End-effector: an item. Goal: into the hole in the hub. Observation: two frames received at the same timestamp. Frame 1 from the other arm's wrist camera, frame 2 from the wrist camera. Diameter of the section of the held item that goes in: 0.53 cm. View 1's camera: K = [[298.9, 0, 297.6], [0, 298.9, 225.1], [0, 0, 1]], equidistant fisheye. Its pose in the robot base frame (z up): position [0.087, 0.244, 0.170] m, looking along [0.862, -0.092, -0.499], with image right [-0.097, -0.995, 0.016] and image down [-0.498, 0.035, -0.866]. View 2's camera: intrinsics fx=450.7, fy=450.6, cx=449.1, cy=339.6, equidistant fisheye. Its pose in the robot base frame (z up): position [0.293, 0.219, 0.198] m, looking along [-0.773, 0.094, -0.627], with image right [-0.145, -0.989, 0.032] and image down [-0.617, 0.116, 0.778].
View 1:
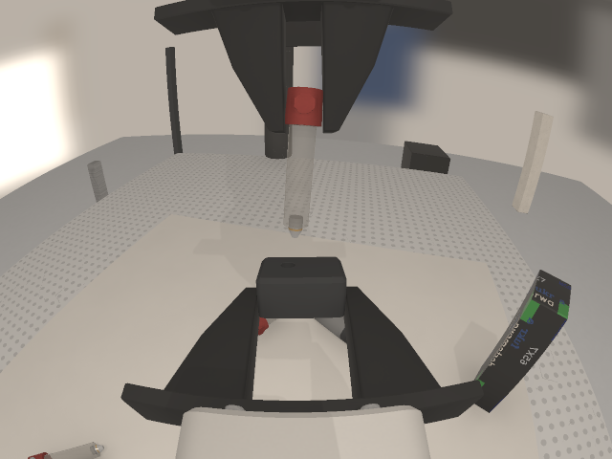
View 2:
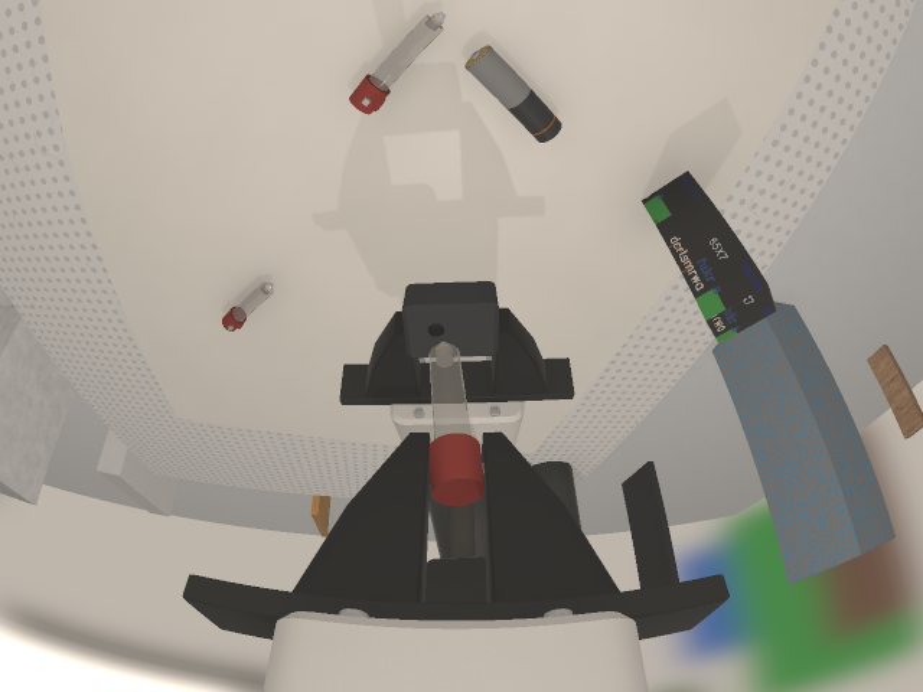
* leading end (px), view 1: (294, 237)
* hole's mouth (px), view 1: (287, 264)
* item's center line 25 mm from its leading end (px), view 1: (299, 171)
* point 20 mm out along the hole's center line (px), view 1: (286, 214)
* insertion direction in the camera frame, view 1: [0.01, 0.96, 0.27]
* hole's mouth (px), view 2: (436, 330)
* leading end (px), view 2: (443, 344)
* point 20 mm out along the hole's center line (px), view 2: (433, 369)
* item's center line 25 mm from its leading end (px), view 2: (449, 402)
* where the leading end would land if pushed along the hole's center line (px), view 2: (443, 325)
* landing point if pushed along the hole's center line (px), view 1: (295, 262)
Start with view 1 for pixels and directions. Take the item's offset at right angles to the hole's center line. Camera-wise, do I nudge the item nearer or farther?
nearer
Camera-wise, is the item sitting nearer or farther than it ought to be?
farther
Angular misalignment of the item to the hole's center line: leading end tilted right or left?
left
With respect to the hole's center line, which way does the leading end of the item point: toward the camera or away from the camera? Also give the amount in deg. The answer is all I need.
away, 2°
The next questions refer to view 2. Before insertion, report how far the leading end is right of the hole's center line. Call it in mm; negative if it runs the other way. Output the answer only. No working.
3
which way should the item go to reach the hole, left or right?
left
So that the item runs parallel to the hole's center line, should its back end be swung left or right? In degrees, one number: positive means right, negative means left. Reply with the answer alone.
-5
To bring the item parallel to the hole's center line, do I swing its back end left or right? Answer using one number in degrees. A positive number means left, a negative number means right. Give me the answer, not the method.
5
